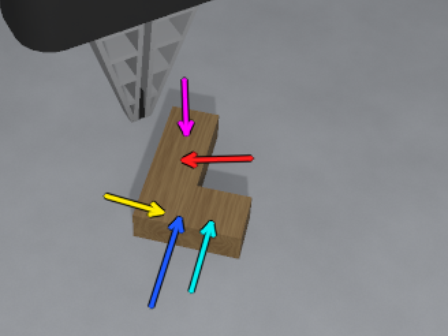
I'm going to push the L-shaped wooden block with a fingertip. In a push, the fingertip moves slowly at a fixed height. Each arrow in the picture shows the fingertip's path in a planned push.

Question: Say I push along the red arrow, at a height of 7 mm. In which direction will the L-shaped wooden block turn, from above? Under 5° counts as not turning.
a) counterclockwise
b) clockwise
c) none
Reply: a
